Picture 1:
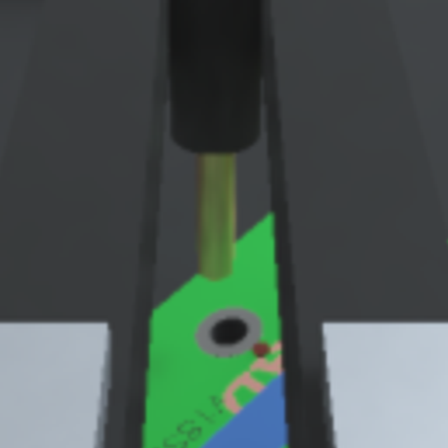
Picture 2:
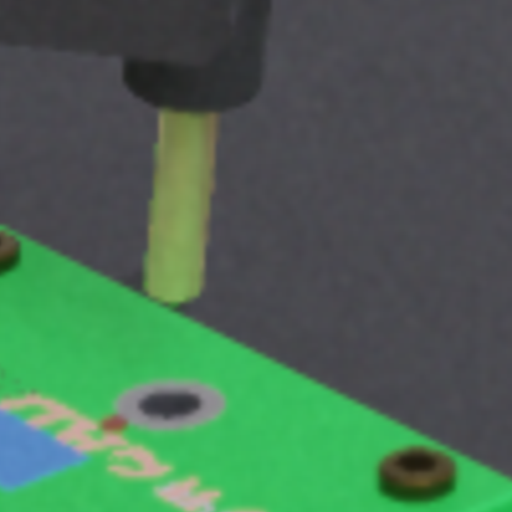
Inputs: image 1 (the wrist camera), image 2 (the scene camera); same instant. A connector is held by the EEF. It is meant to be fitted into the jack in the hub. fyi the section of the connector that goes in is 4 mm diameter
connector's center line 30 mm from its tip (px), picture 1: (215, 28)
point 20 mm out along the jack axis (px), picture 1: (198, 194)
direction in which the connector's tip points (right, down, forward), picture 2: [-0.16, 0.90, 0.41]
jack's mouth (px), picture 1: (229, 332)
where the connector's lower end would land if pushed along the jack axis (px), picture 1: (228, 331)
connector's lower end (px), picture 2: (172, 292)
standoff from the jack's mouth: 8.7 mm
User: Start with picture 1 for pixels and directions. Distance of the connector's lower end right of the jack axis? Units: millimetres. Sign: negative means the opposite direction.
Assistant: -0.1
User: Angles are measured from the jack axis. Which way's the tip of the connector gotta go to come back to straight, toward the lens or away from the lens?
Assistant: Away
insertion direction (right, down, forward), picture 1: [0.17, 0.85, 0.49]
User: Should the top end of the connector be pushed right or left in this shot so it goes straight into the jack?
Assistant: Left.
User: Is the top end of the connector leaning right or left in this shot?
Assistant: Right.
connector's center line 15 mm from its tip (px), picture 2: (189, 113)
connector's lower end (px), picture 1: (215, 273)
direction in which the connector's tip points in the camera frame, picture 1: [0.00, 0.91, 0.41]
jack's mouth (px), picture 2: (170, 405)
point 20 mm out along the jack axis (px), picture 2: (169, 144)
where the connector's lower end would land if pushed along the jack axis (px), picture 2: (172, 404)
